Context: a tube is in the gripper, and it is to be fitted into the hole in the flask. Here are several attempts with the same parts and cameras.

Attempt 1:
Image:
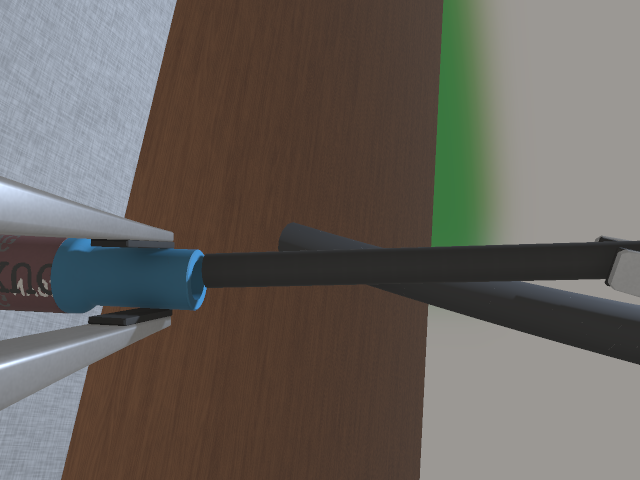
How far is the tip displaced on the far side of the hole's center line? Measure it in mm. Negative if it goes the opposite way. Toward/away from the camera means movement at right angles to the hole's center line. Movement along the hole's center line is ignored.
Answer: 3

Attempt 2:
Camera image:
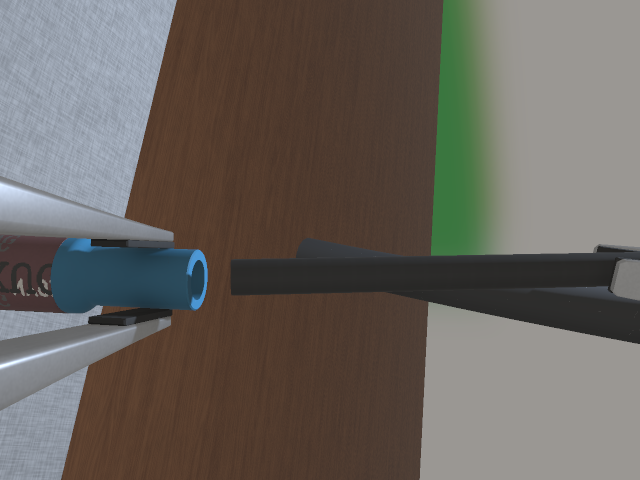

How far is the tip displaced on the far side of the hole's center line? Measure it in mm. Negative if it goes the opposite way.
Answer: -4

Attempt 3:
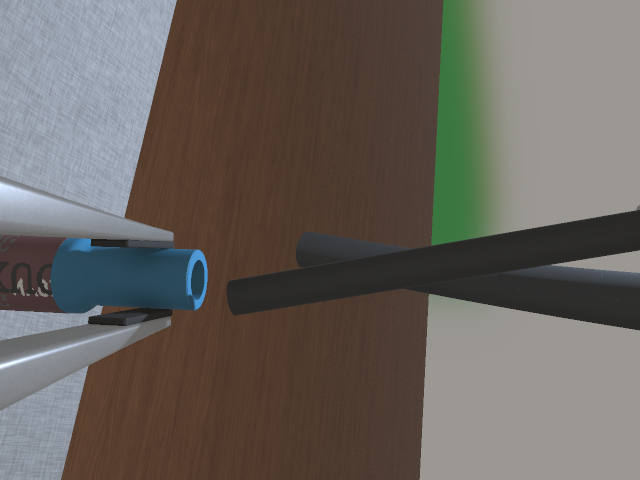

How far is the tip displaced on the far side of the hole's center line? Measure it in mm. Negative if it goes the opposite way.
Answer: -2

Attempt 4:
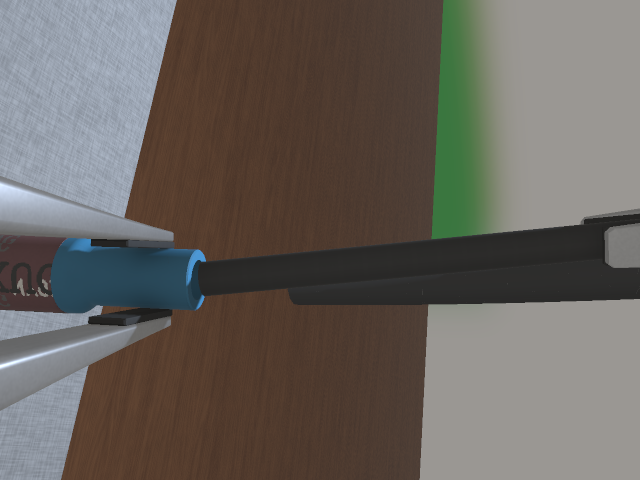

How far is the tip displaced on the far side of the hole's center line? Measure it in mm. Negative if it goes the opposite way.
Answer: 2

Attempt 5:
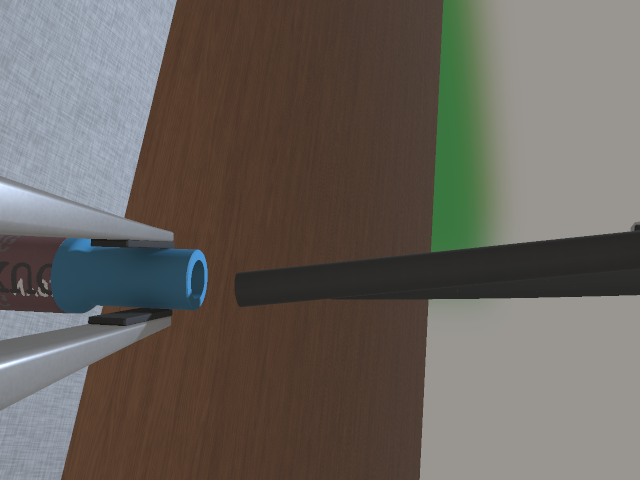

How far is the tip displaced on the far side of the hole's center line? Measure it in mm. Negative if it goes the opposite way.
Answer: 3

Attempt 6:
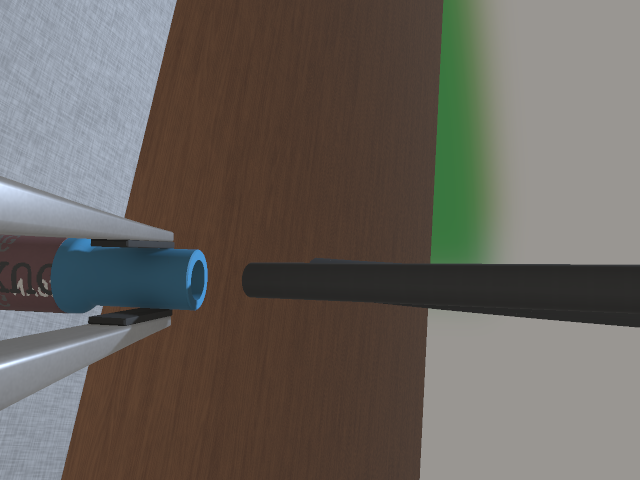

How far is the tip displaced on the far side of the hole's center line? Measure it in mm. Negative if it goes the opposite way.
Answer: 2

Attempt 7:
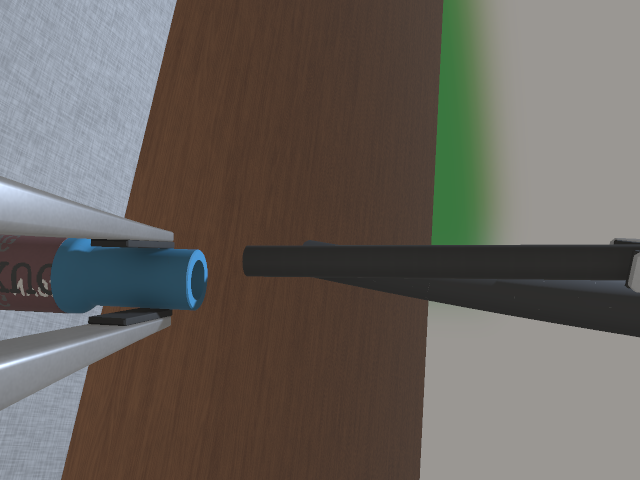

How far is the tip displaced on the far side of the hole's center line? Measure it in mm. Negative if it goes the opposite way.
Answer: 22

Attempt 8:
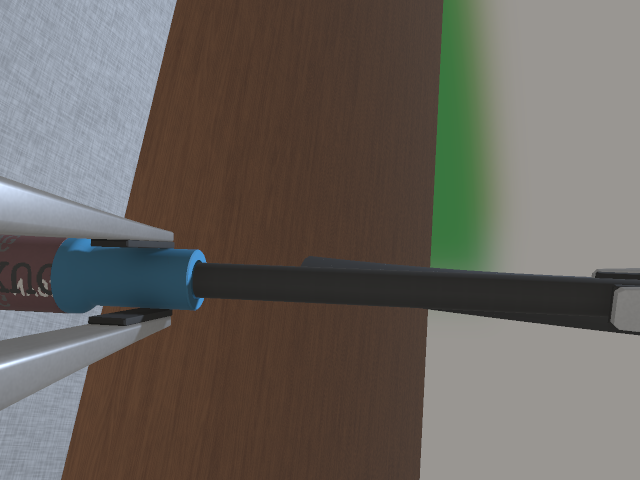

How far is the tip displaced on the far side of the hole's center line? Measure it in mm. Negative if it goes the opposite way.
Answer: 0
